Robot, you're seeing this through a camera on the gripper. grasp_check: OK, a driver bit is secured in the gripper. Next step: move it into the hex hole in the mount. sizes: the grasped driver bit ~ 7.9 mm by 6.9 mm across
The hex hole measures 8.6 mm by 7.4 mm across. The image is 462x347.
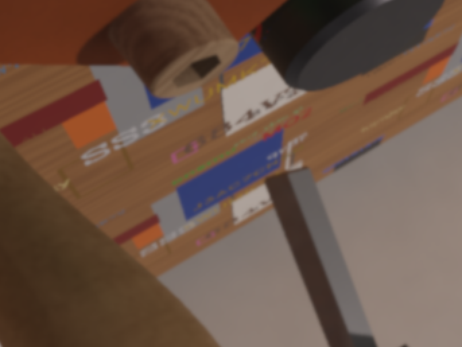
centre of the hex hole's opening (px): [197, 71]
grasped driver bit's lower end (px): [285, 172]
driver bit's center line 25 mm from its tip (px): [344, 325]
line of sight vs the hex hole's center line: 72°
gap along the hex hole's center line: 19 mm
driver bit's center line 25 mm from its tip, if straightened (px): [384, 306]

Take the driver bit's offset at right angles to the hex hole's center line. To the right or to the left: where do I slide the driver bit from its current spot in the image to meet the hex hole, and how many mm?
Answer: To the left, 2 mm

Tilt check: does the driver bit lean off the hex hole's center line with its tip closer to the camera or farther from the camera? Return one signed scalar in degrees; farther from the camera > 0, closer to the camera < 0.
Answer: -9

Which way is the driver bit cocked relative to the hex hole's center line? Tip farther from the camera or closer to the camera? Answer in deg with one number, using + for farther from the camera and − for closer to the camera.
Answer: -9

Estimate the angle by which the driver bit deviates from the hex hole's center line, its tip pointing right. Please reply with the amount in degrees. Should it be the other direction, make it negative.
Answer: 16

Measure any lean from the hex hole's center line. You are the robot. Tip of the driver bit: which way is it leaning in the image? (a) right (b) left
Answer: a
